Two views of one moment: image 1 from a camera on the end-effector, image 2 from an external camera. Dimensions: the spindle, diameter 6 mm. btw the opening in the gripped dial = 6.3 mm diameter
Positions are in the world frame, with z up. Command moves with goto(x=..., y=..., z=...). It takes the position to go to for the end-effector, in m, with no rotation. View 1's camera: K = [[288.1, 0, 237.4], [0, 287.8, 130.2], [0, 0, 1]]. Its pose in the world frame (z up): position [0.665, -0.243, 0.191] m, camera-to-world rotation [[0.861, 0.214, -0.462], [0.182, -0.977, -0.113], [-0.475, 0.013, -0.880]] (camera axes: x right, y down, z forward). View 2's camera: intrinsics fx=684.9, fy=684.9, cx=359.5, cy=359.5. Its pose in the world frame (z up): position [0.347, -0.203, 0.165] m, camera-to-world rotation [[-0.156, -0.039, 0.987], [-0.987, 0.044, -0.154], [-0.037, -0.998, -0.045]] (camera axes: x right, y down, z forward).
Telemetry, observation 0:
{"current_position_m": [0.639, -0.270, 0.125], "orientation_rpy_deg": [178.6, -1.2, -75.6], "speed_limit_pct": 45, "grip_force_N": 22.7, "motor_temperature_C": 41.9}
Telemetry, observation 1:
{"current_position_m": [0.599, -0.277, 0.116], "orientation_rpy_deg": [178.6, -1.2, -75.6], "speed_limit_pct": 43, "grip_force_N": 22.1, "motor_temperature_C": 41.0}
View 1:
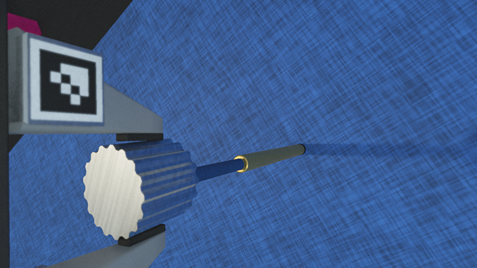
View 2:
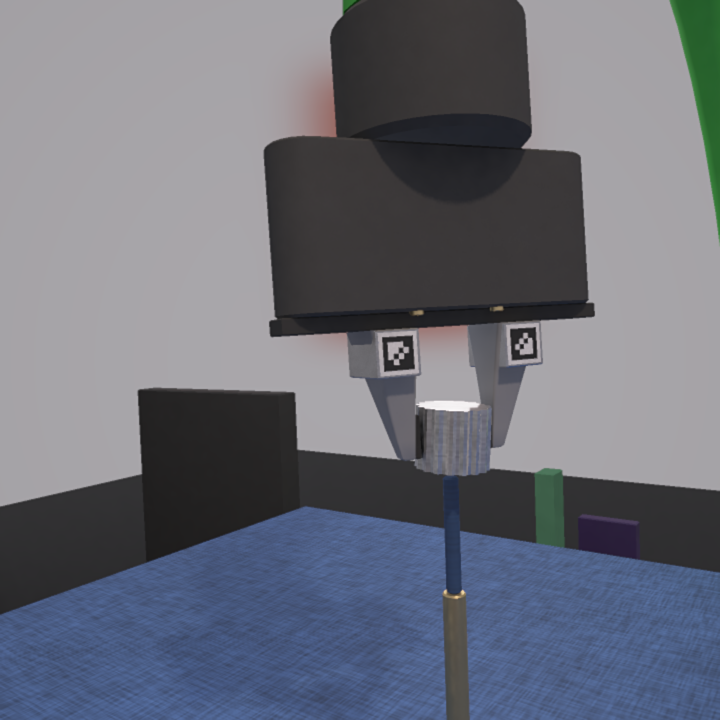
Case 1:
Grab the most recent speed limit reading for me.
43%
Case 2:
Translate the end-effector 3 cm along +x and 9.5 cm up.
goto(x=0.629, y=-0.277, z=0.211)
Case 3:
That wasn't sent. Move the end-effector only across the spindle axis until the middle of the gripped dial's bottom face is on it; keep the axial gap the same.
goto(x=0.602, y=-0.277, z=0.116)
